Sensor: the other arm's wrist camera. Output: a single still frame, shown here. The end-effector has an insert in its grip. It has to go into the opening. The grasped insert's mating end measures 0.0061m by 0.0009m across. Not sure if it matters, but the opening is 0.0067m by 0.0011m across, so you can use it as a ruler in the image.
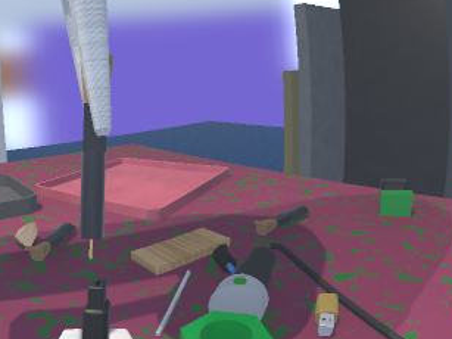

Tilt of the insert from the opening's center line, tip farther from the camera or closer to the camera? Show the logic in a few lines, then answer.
If it were straight, the insert would be seen about 77° from end-on
It's seen about 83° from end-on
Its back end leans 83 - 77 = 6° farther from the camera, so its tip points closer to the camera
Answer: closer

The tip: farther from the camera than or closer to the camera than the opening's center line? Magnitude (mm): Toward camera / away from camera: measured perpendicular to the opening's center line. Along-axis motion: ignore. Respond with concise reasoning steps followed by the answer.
Tip at (90, 258), opening at (97, 283)
Gap along the axis ≈ 10.0 mm
Pushed straight in, it lands at (90, 287)
Its miss has a component of 4.3 px closer to the camera
Scale that way ≈ 0.82 px/mm
Offset = 4.3 / 0.82 = 5.2 mm
Answer: 5.2 mm closer
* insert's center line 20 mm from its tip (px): (92, 197)
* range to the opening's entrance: 13.9 cm
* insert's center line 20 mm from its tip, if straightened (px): (91, 197)
